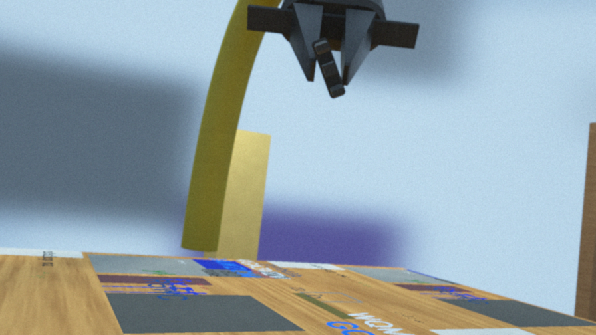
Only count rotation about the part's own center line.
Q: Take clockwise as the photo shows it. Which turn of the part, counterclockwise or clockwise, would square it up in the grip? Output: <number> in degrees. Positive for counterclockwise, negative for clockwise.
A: -27
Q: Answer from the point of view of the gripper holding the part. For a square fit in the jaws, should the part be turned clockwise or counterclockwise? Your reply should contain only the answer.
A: Counterclockwise
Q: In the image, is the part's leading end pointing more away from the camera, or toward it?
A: Toward
